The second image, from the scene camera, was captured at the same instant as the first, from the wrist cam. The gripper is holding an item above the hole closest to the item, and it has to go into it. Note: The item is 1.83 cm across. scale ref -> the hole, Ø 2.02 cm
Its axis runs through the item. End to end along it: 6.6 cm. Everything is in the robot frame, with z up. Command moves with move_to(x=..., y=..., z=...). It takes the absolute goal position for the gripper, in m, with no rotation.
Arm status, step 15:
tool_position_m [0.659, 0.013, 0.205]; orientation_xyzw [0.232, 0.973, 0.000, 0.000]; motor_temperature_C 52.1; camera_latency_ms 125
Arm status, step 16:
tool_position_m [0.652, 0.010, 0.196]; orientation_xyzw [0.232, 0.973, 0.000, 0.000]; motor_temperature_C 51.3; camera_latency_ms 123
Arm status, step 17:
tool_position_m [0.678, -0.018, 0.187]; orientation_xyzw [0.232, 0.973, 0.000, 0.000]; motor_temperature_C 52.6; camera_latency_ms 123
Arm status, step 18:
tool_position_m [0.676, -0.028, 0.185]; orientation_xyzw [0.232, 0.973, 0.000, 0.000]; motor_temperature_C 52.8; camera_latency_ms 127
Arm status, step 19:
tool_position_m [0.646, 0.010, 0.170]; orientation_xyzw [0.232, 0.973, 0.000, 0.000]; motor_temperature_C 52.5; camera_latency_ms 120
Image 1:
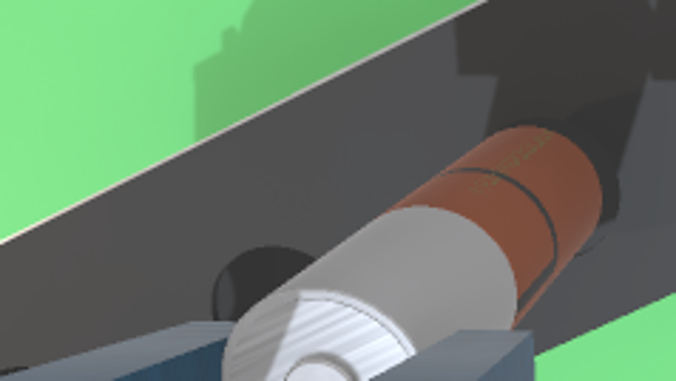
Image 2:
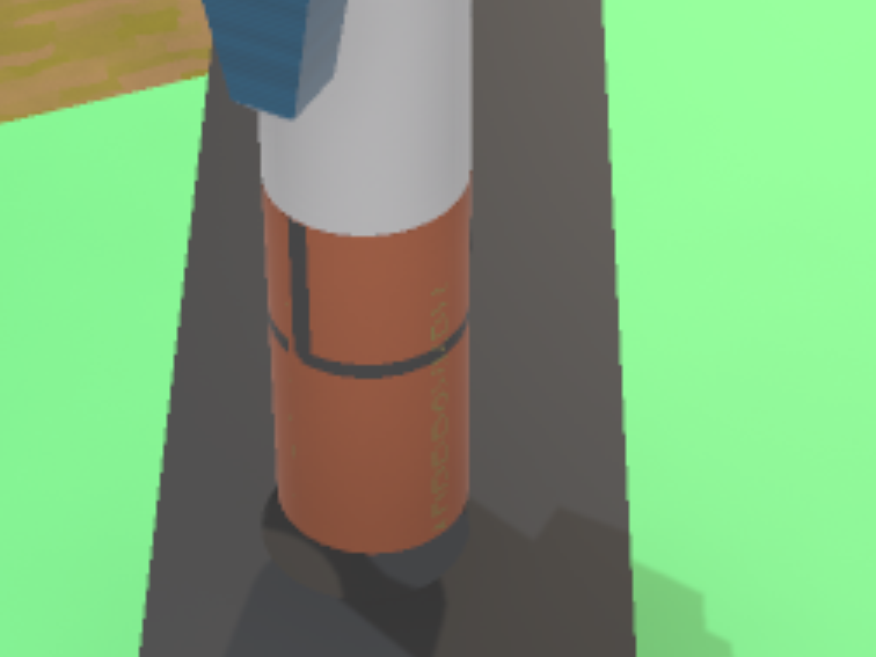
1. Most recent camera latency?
120 ms
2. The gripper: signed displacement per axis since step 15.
[-0.013, -0.003, -0.035]
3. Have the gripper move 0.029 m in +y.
move_to(x=0.646, y=0.039, z=0.170)
